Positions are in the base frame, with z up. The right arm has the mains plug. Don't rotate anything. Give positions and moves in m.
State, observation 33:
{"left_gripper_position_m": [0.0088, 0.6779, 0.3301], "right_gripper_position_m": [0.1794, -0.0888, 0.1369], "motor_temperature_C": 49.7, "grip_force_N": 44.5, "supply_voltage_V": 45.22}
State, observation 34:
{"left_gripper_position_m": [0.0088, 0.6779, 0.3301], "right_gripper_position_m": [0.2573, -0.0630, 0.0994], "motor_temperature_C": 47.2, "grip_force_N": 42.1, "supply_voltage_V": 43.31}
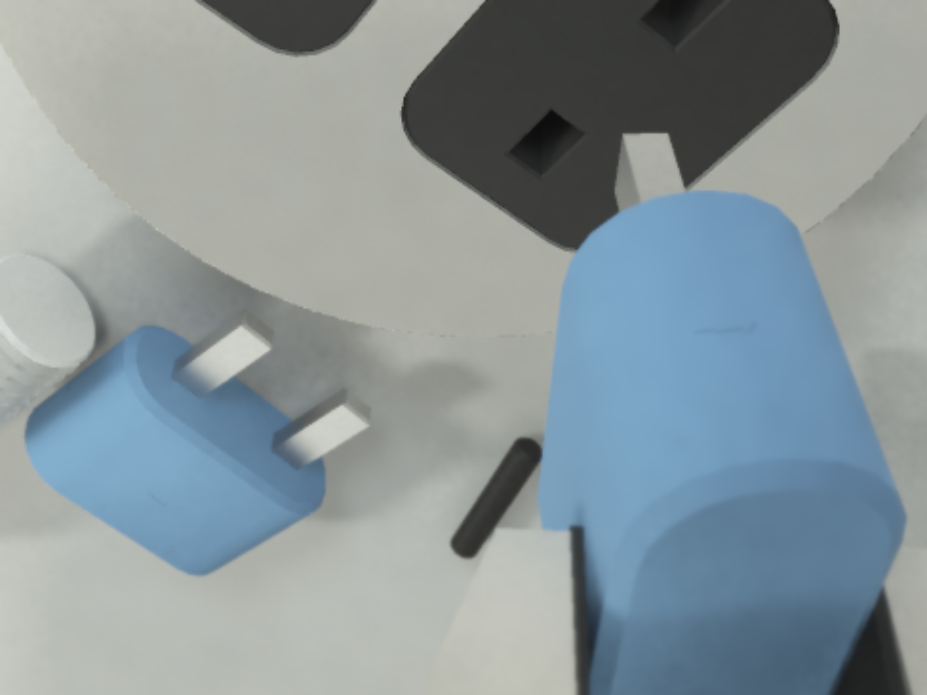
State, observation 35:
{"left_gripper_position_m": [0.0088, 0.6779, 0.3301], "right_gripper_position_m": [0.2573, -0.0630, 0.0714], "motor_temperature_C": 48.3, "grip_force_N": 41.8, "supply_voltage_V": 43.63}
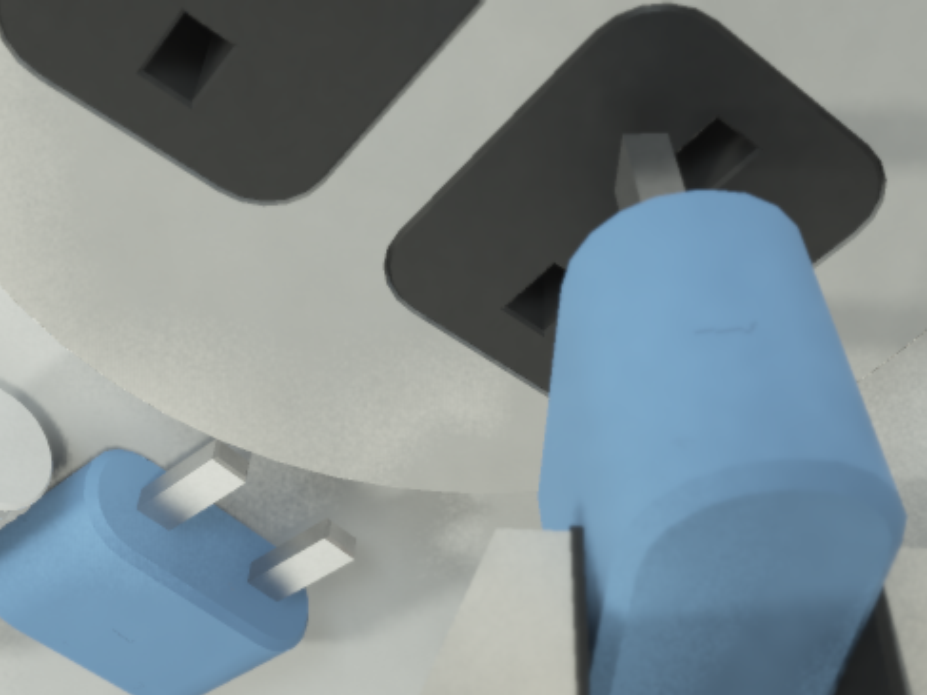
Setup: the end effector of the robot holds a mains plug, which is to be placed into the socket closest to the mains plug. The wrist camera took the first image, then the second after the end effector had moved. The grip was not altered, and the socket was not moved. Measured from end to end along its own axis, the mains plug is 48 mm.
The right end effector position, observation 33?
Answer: [0.1794, -0.0888, 0.1369]
